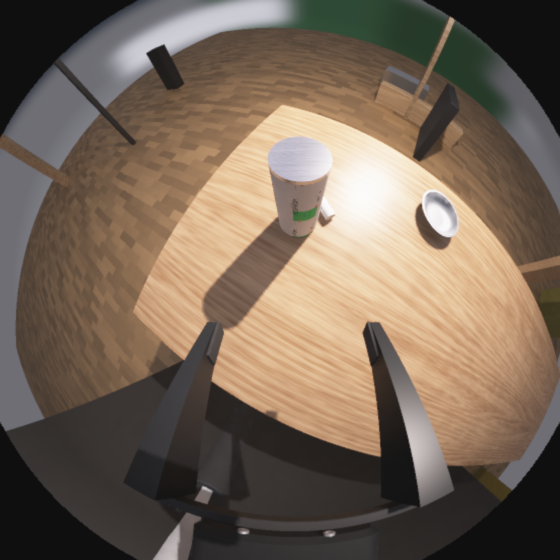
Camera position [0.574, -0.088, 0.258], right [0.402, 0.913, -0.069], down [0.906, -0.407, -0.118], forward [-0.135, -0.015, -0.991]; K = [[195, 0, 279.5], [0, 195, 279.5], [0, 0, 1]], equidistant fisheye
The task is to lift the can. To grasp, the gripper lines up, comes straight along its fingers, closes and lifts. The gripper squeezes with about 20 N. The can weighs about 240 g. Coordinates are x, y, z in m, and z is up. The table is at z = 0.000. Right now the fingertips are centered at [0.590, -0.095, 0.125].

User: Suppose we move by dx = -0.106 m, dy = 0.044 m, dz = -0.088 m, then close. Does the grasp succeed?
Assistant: No

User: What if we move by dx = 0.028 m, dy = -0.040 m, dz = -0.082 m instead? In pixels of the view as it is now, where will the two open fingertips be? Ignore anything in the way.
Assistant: [227, 353] and [315, 356]

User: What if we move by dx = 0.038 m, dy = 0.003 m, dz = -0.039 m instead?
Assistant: [257, 358] and [366, 356]

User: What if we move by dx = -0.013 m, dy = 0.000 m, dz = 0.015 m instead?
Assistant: [207, 310] and [364, 311]

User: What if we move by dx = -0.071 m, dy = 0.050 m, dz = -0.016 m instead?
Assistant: [252, 221] and [370, 222]
